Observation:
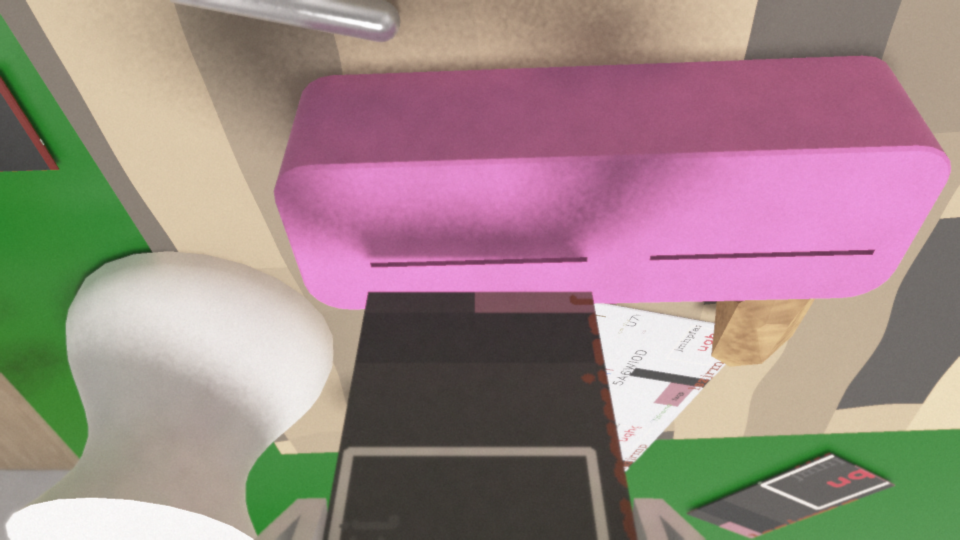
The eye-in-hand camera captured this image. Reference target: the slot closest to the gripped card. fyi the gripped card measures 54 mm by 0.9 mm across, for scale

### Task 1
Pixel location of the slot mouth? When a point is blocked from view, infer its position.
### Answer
[478, 262]
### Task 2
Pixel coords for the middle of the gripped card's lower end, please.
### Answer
[480, 292]
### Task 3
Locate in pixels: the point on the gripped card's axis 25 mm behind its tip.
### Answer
[480, 368]
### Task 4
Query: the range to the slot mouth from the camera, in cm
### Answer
18.3 cm
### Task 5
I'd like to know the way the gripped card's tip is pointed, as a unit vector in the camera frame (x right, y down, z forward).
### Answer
[0.00, -0.63, 0.78]
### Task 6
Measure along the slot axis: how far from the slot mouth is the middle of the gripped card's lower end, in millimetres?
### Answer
11.0 mm
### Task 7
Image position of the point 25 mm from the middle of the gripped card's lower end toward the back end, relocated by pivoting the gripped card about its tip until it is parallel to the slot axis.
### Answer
[479, 380]
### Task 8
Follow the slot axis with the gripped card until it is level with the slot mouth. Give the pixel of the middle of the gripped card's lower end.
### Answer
[480, 258]
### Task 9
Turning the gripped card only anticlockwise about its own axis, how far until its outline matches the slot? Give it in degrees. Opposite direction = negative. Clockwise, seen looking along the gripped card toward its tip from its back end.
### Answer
+3
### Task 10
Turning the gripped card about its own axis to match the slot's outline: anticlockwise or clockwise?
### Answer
anticlockwise
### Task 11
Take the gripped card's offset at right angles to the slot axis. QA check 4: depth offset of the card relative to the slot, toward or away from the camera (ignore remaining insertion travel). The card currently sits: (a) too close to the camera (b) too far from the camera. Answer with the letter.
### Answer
a
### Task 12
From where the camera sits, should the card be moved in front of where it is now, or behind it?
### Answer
behind
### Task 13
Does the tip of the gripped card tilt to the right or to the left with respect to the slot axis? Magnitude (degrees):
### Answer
0°
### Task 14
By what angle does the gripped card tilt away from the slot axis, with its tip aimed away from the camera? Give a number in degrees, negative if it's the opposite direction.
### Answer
+10
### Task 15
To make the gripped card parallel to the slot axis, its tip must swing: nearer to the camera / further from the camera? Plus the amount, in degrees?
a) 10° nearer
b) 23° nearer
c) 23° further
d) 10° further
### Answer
a
